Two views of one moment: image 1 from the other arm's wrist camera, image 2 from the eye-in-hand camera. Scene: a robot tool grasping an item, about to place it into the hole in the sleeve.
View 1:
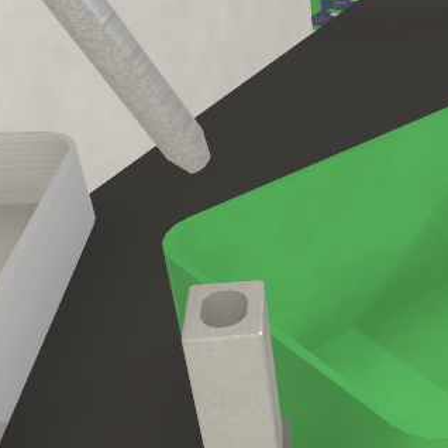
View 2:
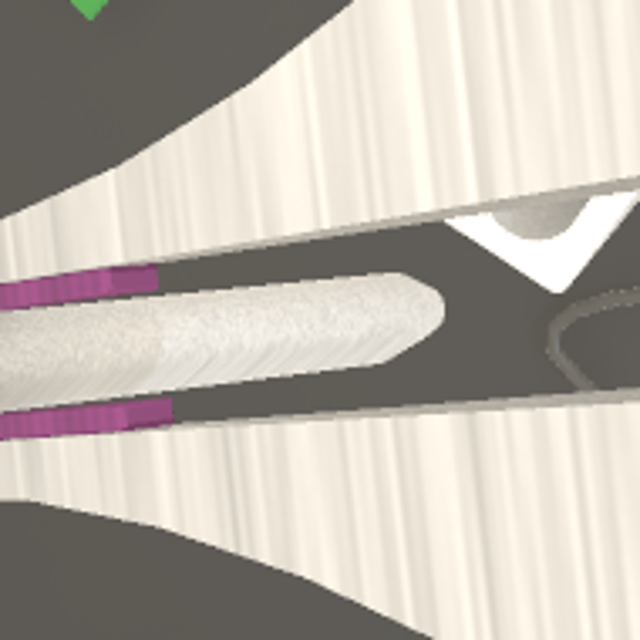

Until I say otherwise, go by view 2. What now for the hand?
Swing the item's back end 24.3° right and 10.4° toward the bottom of the picture, pivoting on its leading end. Turn it 14.8° counterclockwise, as seen from its back end. Then slide it straight in.
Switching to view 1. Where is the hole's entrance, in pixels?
[224, 308]
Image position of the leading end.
[200, 163]
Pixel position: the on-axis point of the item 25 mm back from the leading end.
[96, 27]
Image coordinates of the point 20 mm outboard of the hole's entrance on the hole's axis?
[208, 214]
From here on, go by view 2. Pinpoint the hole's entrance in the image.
[540, 184]
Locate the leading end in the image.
[420, 314]
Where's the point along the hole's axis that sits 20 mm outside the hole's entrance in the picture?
[460, 271]
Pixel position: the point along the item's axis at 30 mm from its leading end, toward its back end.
[128, 347]
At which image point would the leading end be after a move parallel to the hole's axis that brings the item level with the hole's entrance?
[541, 182]
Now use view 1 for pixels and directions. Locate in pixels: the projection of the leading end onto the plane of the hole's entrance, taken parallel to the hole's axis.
[224, 307]
